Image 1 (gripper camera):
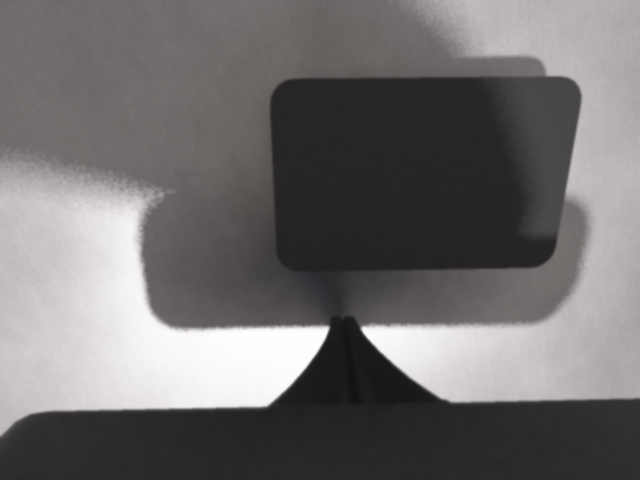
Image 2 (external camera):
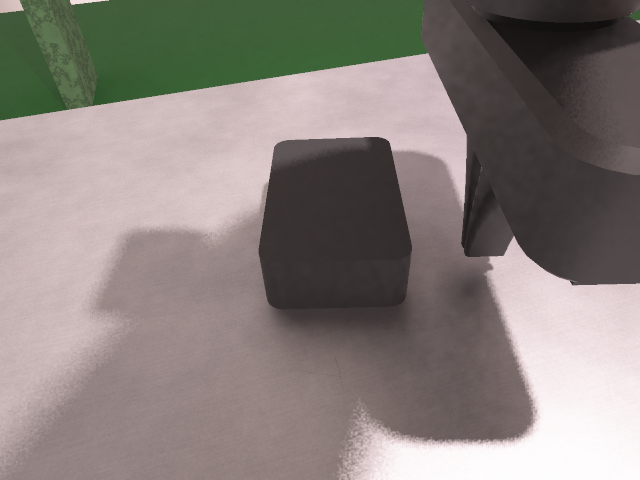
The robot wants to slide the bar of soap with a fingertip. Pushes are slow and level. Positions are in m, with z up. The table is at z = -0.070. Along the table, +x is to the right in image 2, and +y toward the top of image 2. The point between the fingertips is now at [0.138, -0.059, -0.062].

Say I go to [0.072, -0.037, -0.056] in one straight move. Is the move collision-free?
No.
